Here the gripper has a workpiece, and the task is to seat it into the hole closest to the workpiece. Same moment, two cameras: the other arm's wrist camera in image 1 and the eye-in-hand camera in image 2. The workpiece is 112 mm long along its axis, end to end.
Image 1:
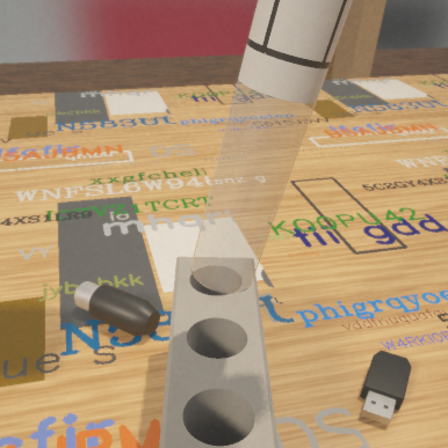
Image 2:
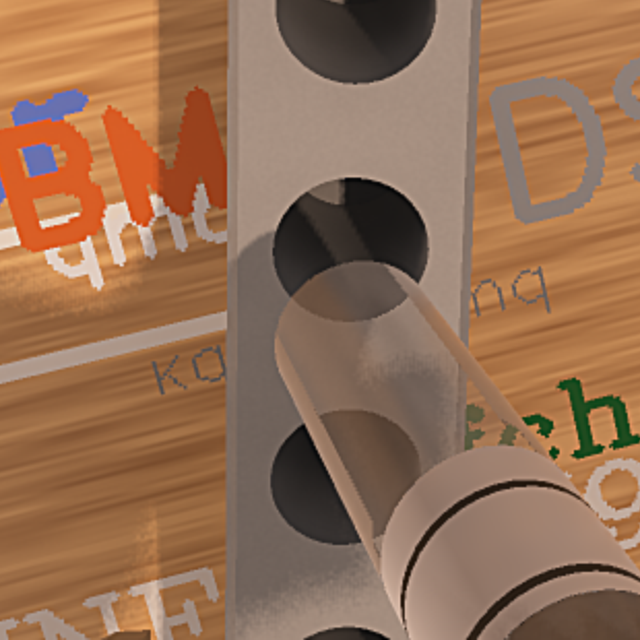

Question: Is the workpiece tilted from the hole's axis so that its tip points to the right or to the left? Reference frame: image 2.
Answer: Left

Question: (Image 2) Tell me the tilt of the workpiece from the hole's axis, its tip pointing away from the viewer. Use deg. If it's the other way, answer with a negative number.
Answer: 1

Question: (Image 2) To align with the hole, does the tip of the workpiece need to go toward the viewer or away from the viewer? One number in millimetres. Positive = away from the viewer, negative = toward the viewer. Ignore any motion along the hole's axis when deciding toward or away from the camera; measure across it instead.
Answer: -1

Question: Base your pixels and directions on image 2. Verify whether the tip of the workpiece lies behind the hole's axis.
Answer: Yes
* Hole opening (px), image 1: (217, 337)
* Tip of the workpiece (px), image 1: (220, 276)
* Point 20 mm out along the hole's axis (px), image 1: (219, 290)
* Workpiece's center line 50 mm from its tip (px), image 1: (270, 111)
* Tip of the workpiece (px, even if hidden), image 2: (353, 334)
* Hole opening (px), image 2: (351, 250)
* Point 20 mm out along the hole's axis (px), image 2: (352, 305)
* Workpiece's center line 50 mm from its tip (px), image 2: (467, 517)
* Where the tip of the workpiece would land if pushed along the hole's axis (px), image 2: (352, 258)
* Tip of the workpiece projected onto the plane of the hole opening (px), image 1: (217, 339)
